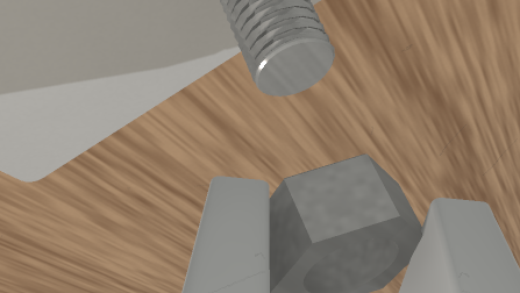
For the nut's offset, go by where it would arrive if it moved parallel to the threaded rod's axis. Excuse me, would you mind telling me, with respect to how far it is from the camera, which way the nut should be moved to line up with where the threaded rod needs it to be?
Nearer the camera
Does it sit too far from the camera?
Yes.
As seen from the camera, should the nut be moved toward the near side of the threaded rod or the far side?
near
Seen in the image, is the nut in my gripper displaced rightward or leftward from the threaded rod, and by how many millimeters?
Leftward, 3.5 mm
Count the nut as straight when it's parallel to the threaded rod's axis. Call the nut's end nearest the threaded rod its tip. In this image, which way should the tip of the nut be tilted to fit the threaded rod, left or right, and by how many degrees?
Right, 2 degrees
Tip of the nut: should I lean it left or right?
Right.
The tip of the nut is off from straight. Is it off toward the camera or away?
away
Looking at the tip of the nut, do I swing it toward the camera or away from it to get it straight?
Toward
